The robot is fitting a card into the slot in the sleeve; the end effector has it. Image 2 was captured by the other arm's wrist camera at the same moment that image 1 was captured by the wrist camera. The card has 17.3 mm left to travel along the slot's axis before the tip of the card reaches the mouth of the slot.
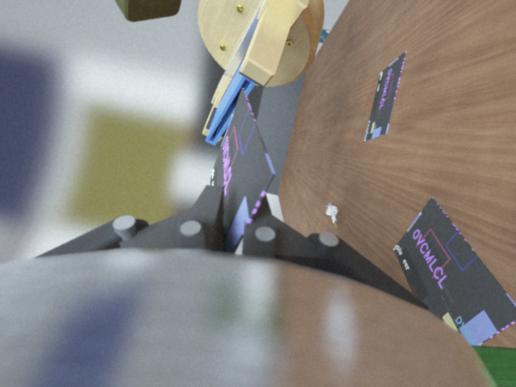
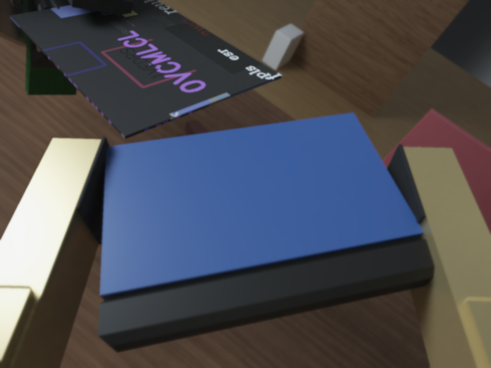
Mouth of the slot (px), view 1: [227, 116]
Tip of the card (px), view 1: [225, 135]
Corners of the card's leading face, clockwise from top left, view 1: [241, 90], [242, 90], [212, 174], [211, 173]
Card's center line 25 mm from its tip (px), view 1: [227, 156]
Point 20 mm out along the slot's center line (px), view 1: [218, 140]
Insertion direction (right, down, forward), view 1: [0.16, -0.84, 0.51]
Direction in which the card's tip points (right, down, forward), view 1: [-0.13, -0.57, 0.81]
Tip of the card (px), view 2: [214, 103]
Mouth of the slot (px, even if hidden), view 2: [236, 139]
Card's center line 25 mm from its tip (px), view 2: [166, 66]
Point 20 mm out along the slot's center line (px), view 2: [223, 89]
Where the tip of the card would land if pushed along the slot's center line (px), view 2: [224, 147]
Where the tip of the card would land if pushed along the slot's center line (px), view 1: [232, 114]
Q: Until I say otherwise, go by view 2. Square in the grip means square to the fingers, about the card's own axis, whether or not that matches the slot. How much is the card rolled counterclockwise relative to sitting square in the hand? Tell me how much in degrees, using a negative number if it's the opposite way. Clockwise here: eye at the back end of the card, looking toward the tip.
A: -17
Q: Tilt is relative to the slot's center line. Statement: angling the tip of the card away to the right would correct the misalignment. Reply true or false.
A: false
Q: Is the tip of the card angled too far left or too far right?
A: Too far right
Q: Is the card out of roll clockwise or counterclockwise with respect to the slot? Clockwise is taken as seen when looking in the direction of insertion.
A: Counterclockwise
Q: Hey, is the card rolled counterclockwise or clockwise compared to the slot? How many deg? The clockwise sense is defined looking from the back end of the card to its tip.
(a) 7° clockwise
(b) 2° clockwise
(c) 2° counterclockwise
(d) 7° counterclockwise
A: d
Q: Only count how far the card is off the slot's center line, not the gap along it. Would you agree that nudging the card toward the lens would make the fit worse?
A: No
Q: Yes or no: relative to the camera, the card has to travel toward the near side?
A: Yes
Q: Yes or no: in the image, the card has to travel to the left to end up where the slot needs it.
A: No
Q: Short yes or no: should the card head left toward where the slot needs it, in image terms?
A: No
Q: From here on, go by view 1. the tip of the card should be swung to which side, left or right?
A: right
